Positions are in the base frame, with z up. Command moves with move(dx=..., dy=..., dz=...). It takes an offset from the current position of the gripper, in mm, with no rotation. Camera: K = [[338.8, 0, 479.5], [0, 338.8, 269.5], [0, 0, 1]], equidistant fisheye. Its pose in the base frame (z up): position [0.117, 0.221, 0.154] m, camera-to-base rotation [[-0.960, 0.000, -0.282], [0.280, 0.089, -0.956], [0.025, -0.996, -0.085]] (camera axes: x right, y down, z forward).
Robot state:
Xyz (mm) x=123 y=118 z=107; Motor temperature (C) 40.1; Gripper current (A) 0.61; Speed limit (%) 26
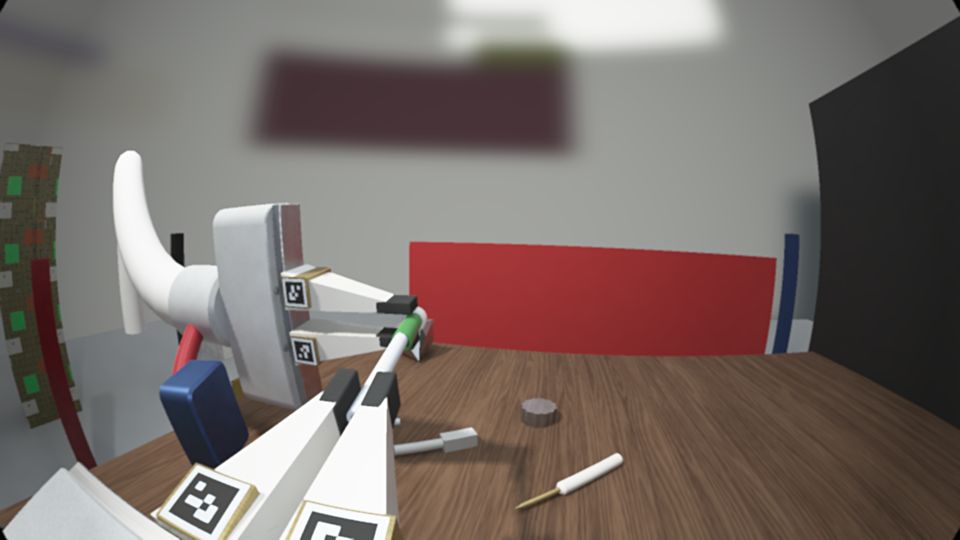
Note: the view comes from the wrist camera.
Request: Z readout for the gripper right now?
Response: 107 mm
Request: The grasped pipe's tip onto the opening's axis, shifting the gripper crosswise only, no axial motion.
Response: move(dx=0, dy=0, dz=-1)
